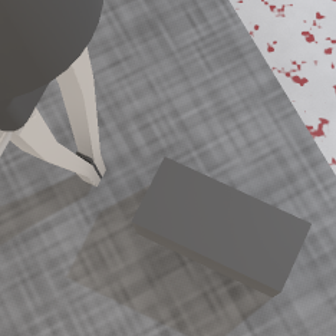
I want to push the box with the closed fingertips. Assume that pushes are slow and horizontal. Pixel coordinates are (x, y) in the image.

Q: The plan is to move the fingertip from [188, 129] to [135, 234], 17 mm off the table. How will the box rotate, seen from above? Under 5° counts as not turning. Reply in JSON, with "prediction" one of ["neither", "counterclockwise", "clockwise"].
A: {"prediction": "counterclockwise"}
